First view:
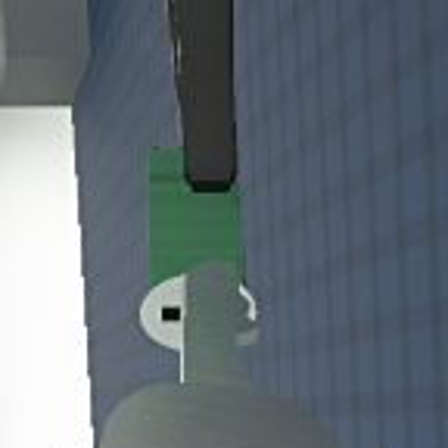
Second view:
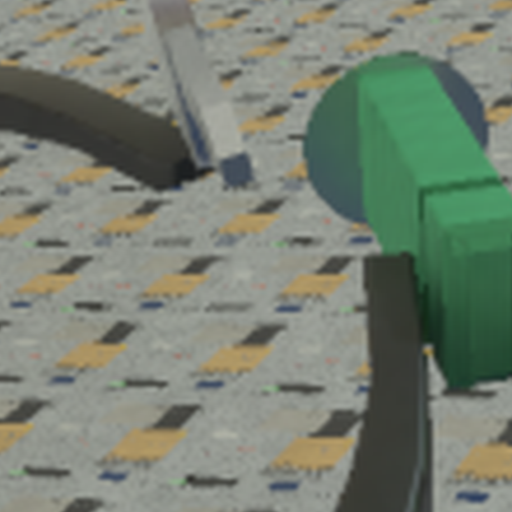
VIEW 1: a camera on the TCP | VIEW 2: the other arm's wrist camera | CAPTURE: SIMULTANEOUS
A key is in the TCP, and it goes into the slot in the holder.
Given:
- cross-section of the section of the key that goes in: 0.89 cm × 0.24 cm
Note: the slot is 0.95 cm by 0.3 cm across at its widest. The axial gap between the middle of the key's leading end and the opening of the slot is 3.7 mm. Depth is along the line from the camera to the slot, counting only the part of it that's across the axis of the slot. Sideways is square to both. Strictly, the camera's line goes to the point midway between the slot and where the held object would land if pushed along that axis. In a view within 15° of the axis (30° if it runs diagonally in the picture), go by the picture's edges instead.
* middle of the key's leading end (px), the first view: (219, 268)
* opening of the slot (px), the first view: (198, 314)
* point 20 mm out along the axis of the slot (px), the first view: (204, 440)
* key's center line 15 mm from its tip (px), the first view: (221, 362)
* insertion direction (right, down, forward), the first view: [-0.04, -0.85, 0.52]
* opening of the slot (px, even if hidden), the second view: (396, 143)
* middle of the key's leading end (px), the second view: (237, 170)
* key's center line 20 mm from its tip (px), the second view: (191, 73)
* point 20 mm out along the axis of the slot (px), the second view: (347, 54)
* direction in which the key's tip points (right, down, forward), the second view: [0.28, 0.50, -0.82]
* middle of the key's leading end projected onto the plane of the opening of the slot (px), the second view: (243, 189)
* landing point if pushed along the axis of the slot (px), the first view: (218, 245)
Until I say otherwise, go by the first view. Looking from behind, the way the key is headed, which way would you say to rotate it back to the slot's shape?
Counterclockwise.
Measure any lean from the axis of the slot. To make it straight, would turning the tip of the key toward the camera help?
Yes
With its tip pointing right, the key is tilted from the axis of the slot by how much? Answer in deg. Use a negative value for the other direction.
1.8
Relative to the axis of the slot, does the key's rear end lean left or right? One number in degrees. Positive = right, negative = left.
-1.8
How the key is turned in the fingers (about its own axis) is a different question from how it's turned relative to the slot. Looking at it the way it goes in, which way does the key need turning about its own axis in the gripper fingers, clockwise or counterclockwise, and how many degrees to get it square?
10.8° counterclockwise
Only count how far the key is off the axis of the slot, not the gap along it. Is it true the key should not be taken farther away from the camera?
No
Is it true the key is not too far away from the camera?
Yes
